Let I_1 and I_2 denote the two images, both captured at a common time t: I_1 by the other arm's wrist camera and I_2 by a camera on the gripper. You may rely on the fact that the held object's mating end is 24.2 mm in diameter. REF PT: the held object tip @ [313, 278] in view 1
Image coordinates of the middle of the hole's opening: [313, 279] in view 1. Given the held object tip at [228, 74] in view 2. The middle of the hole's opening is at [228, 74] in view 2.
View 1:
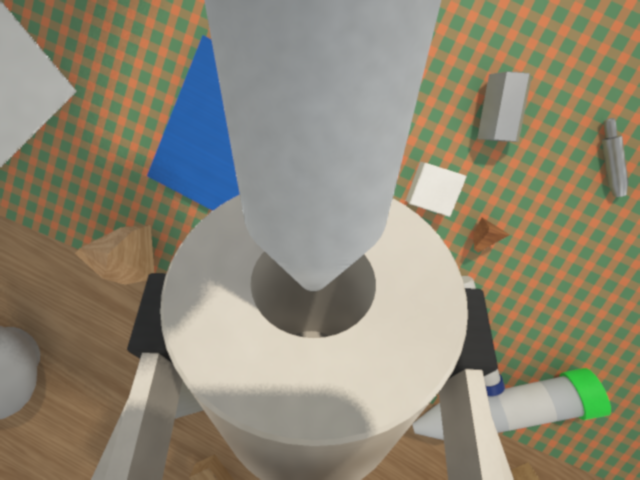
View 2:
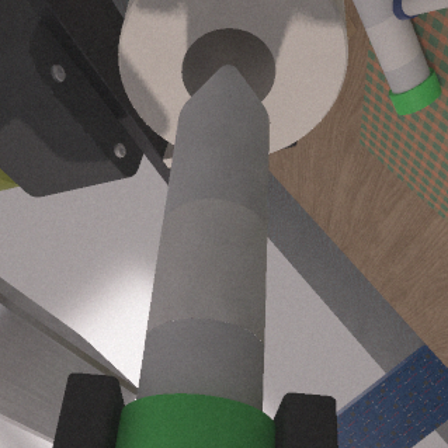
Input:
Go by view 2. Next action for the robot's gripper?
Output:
It's lined up and straight, so guide it straight in.
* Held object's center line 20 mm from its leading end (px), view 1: [315, 215]
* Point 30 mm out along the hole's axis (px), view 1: [316, 171]
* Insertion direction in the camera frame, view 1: [-0.02, 0.64, 0.77]
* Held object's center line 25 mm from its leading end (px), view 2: [222, 135]
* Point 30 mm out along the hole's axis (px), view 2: [221, 148]
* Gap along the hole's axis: 0 mm
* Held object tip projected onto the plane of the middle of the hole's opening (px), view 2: [228, 74]
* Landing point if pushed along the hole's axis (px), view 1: [313, 279]
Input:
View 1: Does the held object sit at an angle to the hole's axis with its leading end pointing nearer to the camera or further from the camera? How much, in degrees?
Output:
0.0 deg
